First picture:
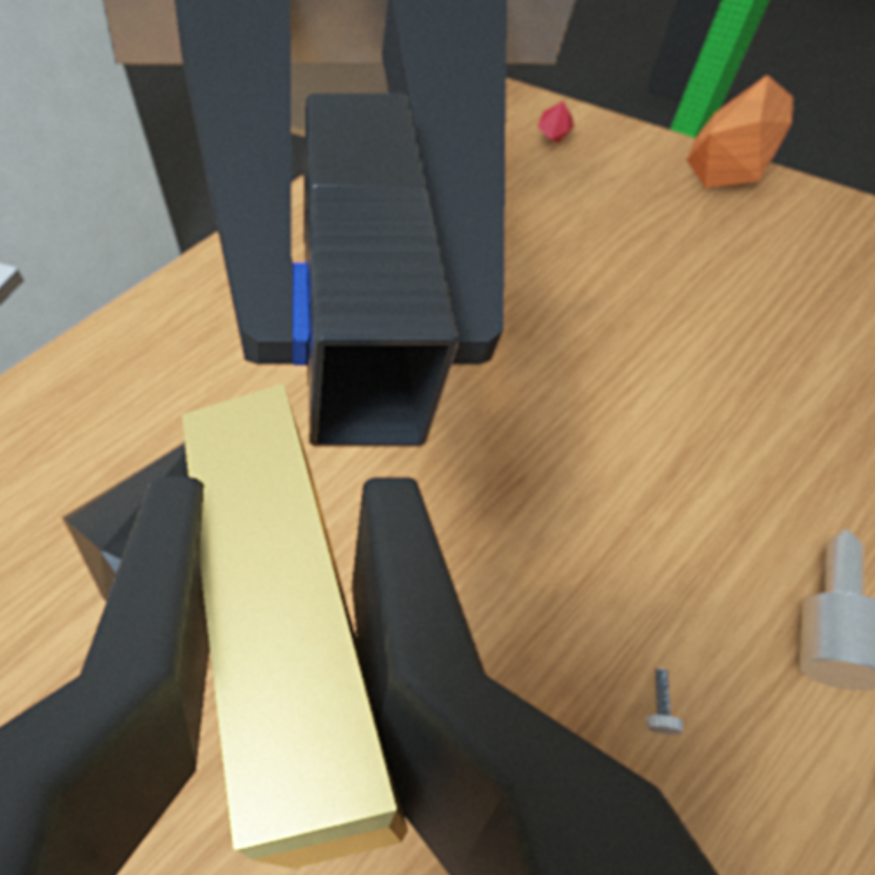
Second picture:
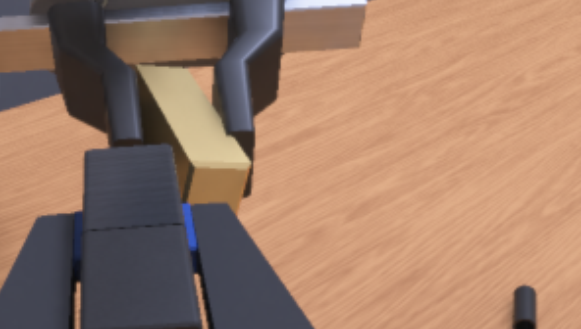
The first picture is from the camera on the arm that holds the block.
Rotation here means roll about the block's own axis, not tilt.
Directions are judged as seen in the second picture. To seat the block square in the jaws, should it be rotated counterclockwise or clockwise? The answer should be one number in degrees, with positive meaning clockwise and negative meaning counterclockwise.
-13
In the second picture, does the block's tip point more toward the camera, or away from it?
toward
